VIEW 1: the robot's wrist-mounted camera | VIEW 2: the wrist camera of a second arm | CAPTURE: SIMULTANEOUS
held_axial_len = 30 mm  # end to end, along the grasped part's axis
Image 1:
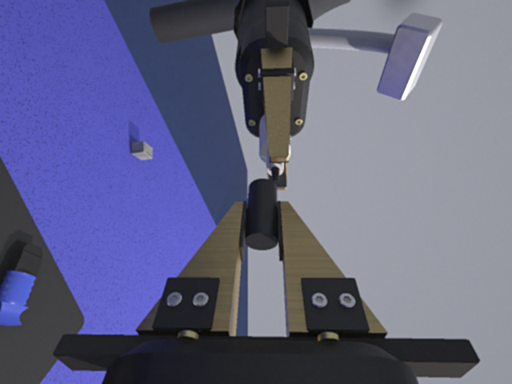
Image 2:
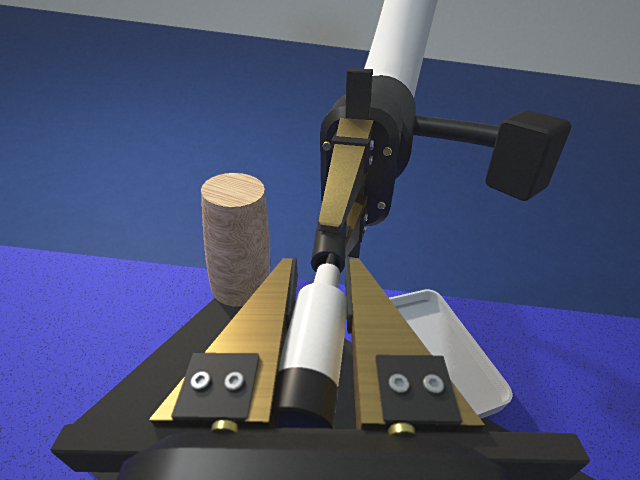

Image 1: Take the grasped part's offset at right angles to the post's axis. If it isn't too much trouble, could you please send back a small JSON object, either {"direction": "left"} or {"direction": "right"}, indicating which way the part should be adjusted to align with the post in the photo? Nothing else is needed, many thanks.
{"direction": "right"}
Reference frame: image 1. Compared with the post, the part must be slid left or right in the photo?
Right
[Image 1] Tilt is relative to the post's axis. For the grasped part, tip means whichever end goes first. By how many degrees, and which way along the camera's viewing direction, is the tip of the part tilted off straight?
4° toward the camera
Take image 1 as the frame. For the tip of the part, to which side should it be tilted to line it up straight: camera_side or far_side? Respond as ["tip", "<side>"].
["tip", "far_side"]
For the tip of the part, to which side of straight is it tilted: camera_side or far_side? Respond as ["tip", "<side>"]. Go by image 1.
["tip", "camera_side"]
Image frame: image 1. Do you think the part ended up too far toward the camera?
No
